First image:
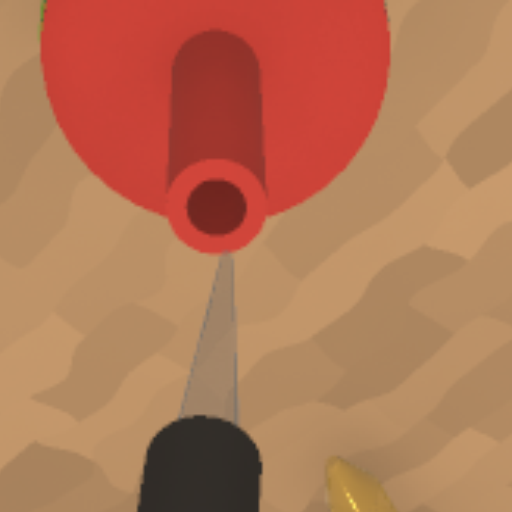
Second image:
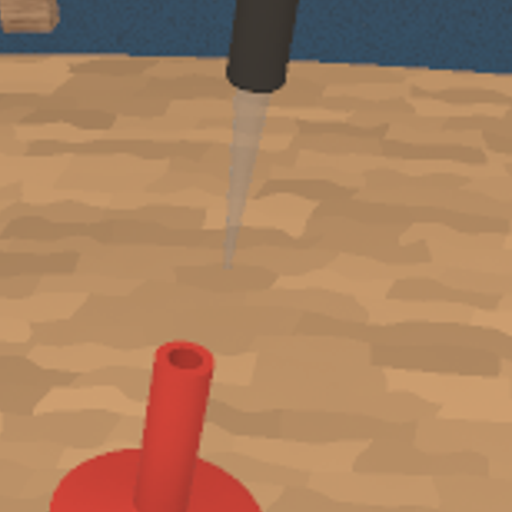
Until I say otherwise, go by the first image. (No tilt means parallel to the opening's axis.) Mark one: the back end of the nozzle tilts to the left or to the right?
left
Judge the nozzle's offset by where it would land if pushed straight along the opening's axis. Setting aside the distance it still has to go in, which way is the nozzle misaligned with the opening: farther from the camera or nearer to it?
Nearer
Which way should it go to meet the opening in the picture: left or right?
Left
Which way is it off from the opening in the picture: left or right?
Right
